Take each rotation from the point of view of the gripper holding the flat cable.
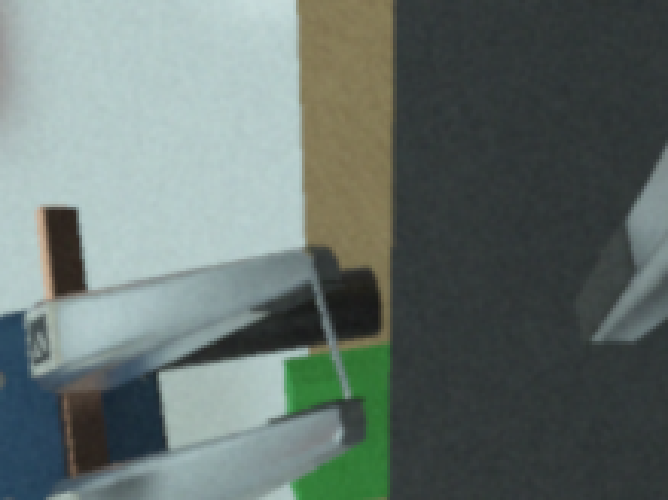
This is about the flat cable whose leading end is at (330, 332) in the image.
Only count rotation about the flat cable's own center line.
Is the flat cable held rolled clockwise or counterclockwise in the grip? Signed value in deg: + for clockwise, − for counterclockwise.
5.9
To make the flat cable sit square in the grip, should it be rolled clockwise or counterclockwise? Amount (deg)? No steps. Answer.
Counterclockwise, 5.9 degrees
